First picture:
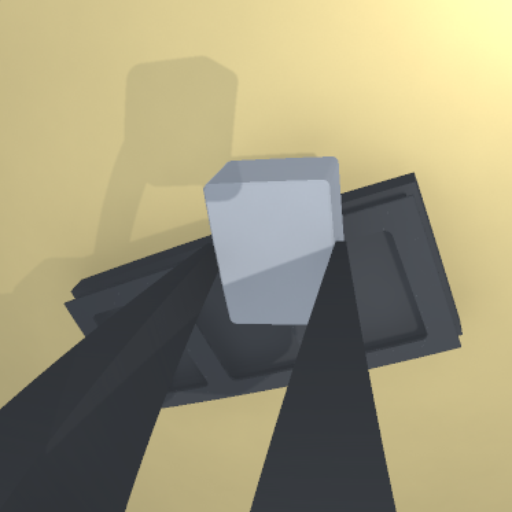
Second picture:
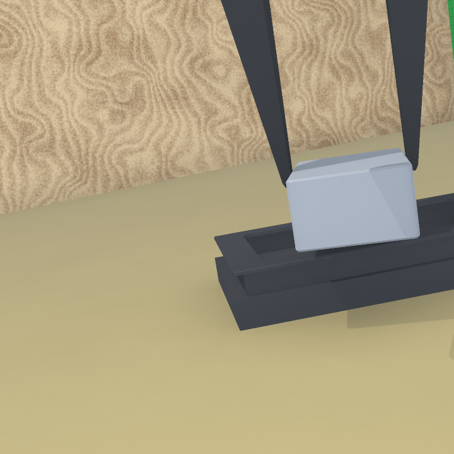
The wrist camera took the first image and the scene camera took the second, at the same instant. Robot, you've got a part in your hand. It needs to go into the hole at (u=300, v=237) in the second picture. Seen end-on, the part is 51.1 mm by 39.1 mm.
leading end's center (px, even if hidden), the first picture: [288, 227]
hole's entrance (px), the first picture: [361, 300]
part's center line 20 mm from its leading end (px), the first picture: [276, 254]
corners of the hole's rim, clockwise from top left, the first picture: [288, 257], [390, 228], [429, 338], [337, 360]
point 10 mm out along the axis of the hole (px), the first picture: [359, 315]
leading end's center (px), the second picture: [356, 228]
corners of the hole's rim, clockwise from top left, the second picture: [242, 235], [332, 218], [369, 240], [261, 260]
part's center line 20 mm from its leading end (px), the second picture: [349, 172]
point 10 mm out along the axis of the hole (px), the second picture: [297, 213]
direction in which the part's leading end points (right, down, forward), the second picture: [0.16, 0.97, 0.17]
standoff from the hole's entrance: 8.5 mm
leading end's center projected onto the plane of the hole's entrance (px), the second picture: [359, 252]
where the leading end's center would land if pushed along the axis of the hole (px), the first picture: [293, 217]
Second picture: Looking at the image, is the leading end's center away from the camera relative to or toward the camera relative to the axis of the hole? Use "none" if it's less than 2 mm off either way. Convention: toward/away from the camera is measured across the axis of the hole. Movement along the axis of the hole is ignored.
toward
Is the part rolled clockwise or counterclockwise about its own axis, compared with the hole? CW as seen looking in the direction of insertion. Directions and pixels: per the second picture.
clockwise
